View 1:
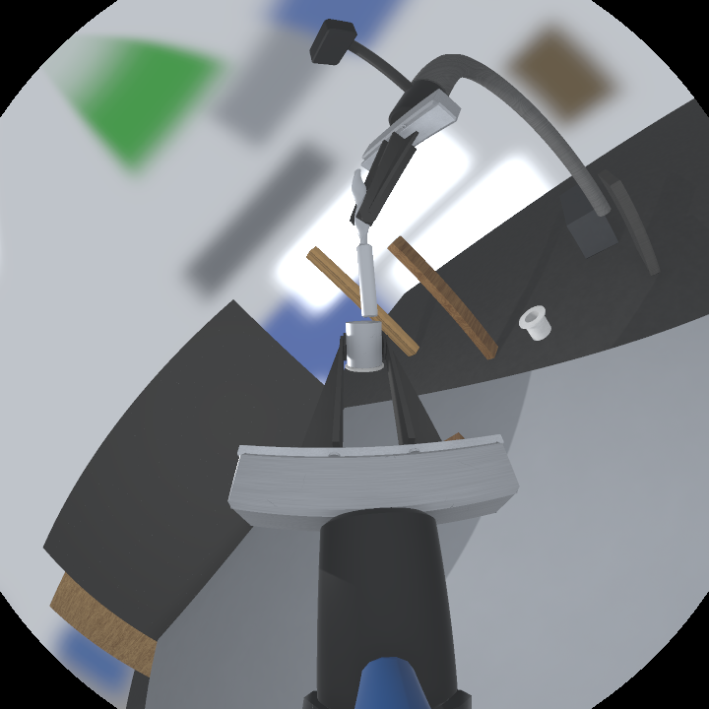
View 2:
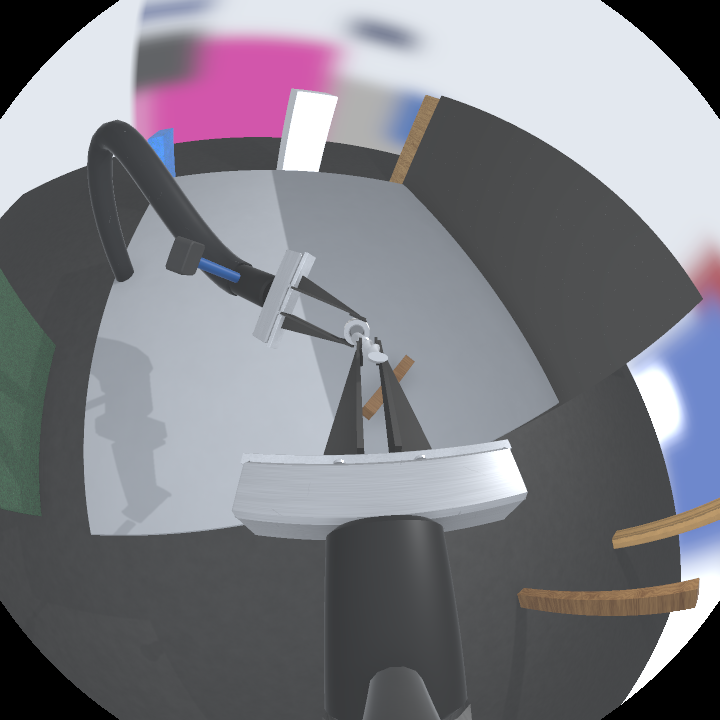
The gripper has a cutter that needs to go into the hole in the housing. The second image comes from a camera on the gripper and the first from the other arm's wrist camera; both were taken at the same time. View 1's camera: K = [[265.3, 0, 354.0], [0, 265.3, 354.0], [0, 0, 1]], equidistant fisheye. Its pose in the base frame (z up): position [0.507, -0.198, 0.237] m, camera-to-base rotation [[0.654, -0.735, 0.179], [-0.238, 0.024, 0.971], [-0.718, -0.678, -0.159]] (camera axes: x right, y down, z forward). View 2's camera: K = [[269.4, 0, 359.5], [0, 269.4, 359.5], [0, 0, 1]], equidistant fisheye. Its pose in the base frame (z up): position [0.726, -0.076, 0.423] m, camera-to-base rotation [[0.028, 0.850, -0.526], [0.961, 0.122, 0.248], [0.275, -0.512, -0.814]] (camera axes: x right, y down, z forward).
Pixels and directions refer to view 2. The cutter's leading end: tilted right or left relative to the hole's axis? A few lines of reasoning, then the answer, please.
Leading end at (356, 338)
50 mm back along its center line: (363, 343)
If it were straight, that would be at (356, 343)
The difference has a component of 6.2 px right
At about 1.25 px/mm, that's 6.2 / 1.25 = 5.0 mm
Its rear end leans asin(5.0 / 50) = 6° that way, so its leading end points left
=> left
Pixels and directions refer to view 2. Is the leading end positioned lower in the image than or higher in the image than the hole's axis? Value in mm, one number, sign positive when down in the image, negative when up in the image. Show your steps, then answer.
Leading end at (356, 338), hole at (356, 332)
Gap along the axis ≈ 3.4 mm
Pushed straight in, it lands at (356, 337)
Its miss has a component of 5.3 px down in the image
Scale that way ≈ 1.0 px/mm
Offset = 5.3 / 1.0 = 5.3 mm
=> +5.3
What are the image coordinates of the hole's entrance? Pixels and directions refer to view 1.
(363, 322)
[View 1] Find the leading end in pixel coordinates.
(369, 317)
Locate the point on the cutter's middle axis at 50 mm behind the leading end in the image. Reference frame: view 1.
(364, 250)
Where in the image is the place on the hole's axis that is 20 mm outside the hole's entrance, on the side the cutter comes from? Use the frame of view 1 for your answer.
(362, 294)
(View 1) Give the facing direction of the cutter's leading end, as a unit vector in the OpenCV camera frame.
[0.07, 0.99, 0.11]
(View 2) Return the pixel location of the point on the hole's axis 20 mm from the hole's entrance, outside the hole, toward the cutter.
(356, 334)
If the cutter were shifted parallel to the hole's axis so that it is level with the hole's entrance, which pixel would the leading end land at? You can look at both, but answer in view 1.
(370, 321)
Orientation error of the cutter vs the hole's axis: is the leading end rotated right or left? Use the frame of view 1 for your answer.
right
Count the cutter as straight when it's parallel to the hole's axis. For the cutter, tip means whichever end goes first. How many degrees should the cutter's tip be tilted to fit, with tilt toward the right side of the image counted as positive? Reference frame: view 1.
-3°
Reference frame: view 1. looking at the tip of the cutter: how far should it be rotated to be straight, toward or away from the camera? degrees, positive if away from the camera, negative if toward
+5°
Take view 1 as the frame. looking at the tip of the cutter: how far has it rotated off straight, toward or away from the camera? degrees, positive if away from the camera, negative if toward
-5°
